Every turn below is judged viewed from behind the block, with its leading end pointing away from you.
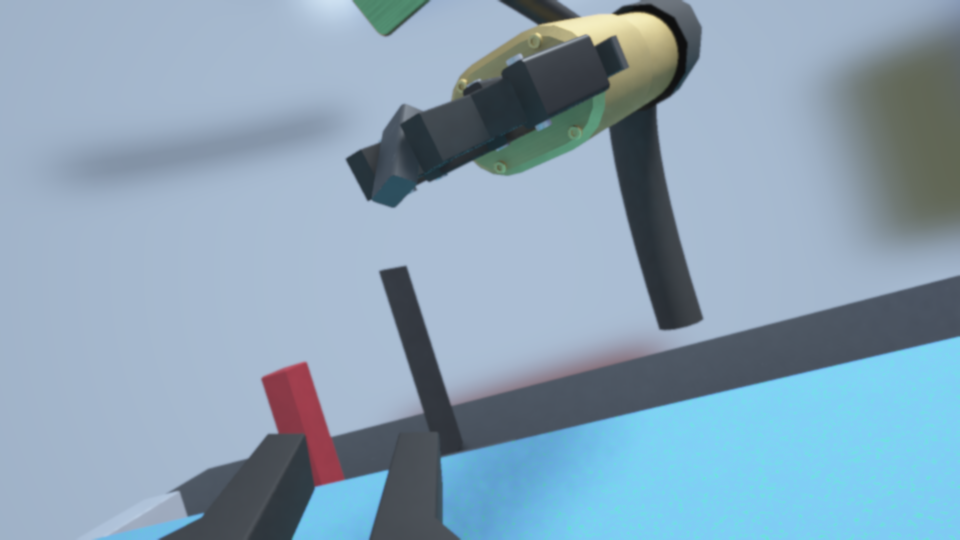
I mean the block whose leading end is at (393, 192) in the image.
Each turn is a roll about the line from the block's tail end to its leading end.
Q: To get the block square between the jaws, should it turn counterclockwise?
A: Yes
